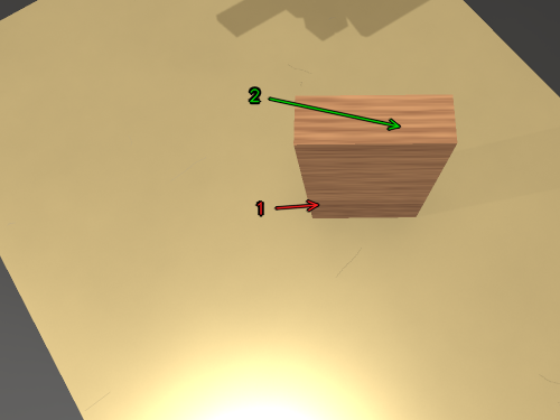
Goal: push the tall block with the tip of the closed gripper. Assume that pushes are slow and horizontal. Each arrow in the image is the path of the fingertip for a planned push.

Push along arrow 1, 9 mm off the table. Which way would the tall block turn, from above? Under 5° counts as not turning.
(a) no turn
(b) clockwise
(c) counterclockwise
a
